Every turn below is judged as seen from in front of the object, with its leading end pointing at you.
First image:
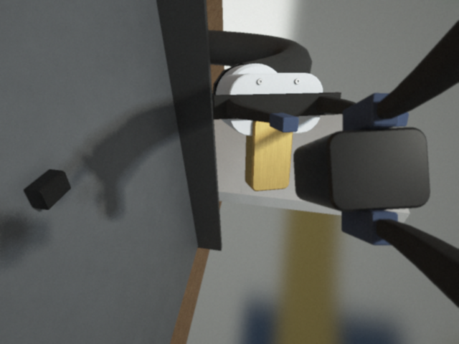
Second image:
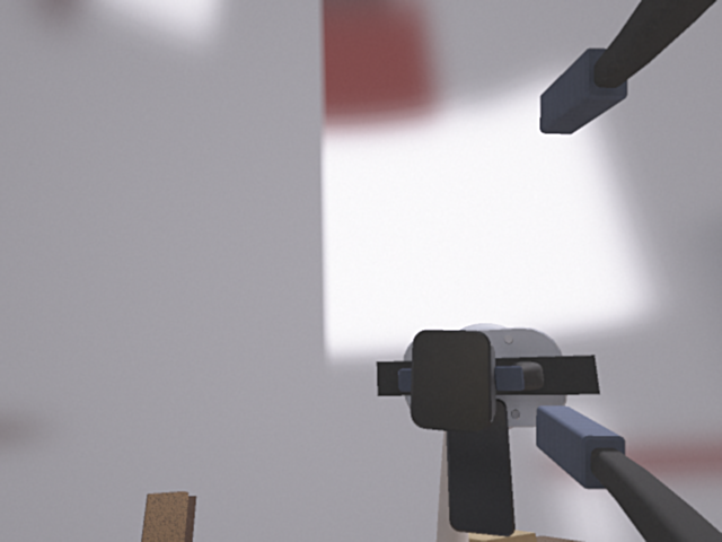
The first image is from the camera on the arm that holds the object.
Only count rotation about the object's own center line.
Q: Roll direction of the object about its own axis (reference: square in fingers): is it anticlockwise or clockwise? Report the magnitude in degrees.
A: clockwise, 4 degrees
